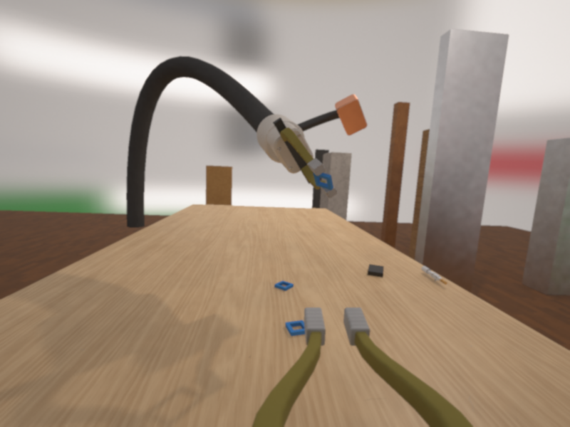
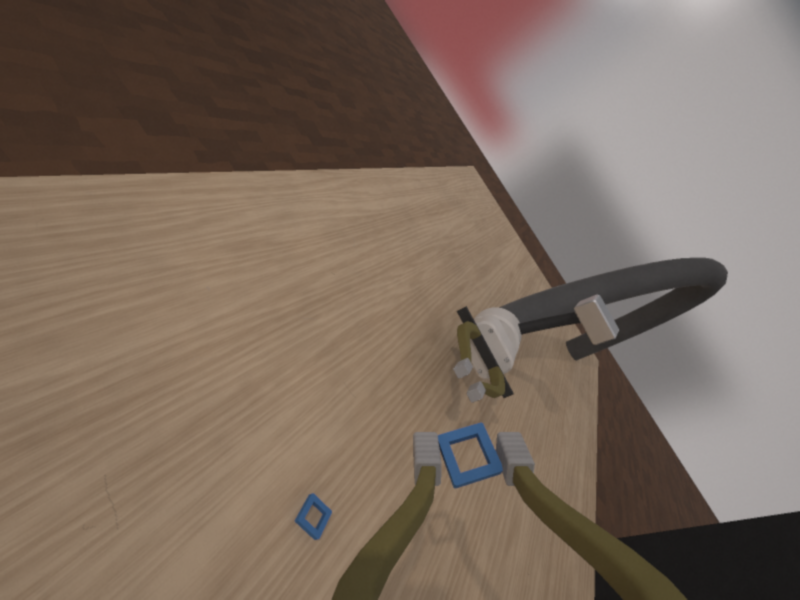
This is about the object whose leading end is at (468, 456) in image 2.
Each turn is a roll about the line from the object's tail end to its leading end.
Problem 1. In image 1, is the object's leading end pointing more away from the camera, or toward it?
Toward

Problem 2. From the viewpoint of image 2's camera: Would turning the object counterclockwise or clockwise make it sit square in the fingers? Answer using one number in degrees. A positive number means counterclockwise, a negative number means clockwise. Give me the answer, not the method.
-16

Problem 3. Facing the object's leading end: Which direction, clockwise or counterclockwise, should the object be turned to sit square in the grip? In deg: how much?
16° counterclockwise

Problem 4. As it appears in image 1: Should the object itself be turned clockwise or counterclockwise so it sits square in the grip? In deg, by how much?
16° counterclockwise
